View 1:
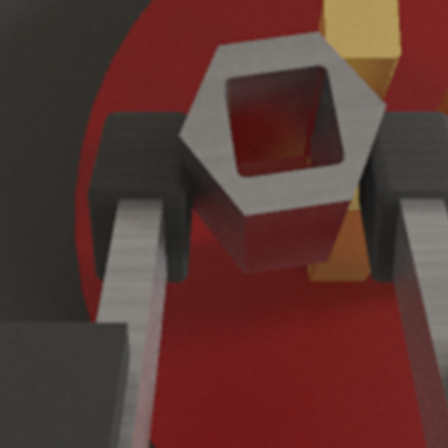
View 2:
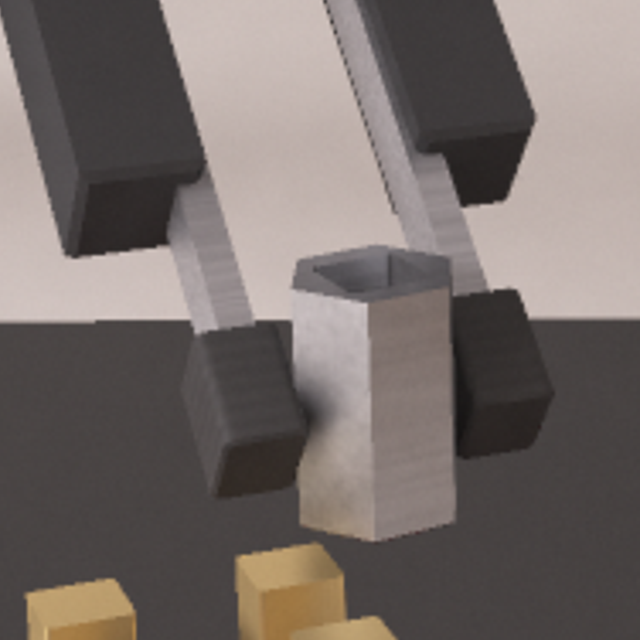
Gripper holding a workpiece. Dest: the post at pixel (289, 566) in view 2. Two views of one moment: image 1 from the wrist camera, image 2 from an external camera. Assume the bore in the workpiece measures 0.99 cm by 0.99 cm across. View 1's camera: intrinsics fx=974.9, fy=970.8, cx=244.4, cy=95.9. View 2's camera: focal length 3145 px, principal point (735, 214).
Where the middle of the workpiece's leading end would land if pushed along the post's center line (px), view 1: (274, 205)
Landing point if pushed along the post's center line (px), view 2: (380, 533)
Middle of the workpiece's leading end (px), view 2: (379, 508)
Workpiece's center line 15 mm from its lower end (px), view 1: (278, 160)
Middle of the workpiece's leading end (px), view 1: (274, 199)
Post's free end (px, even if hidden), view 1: (369, 171)
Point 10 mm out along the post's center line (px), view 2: (286, 480)
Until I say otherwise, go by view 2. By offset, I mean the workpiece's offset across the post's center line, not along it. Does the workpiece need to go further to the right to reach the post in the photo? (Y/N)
N
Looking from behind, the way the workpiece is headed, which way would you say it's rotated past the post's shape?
Counterclockwise.
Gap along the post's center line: 0.30 cm
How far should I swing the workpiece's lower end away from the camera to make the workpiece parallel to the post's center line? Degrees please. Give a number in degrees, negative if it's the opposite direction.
0
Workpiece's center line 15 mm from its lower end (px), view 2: (375, 380)
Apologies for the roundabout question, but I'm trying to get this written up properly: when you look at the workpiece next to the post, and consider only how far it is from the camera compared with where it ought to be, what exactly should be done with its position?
Move it closer to the camera
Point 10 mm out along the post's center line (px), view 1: (379, 146)
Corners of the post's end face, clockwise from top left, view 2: (234, 557), (318, 542), (345, 576), (259, 591)
